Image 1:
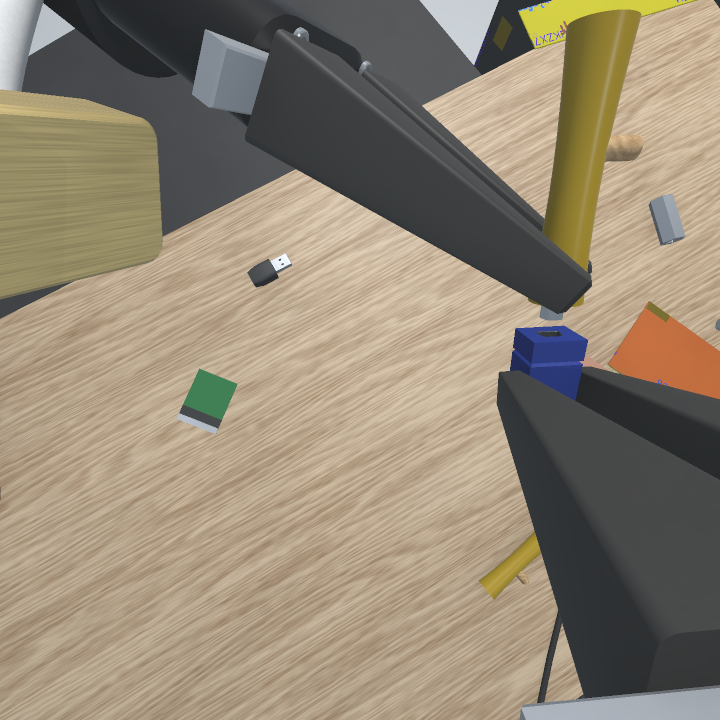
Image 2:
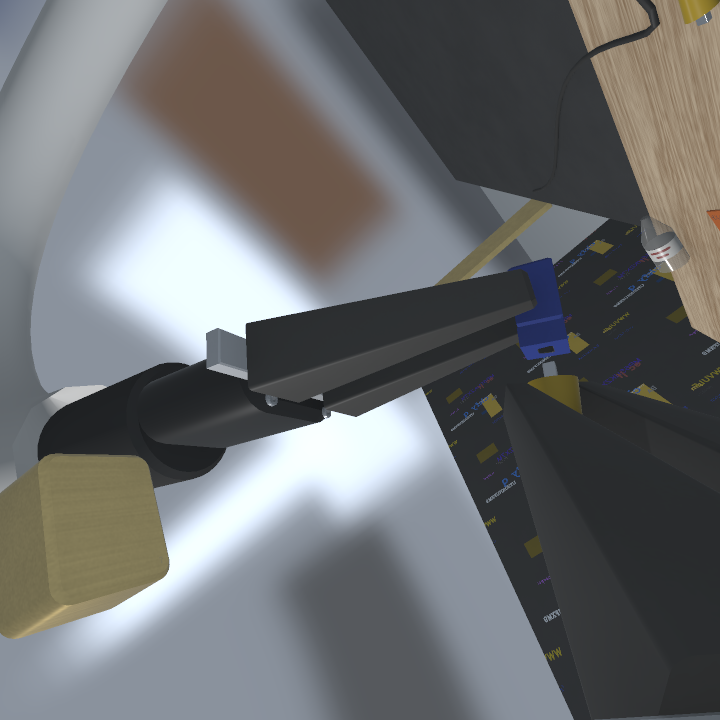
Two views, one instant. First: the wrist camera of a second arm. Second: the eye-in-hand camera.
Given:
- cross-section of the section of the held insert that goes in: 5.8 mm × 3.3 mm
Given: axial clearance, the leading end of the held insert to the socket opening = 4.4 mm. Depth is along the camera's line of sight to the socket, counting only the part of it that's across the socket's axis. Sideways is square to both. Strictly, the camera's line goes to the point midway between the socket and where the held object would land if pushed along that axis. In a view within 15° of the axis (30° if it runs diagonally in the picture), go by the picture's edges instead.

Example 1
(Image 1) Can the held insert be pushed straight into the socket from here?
Yes. It's lined up and straight, so guide it straight in.
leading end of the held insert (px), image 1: (551,318)
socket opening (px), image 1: (550,333)
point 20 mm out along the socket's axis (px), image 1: (562,260)
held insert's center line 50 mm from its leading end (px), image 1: (589,102)
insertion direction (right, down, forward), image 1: [0.03, 0.91, 0.41]
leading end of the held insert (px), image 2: (549,364)
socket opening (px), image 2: (545,350)
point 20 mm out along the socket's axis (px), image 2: (558,419)
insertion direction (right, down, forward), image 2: [-0.04, -0.96, 0.29]
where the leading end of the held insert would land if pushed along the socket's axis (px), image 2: (546,349)
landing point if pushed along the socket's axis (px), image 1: (549,333)
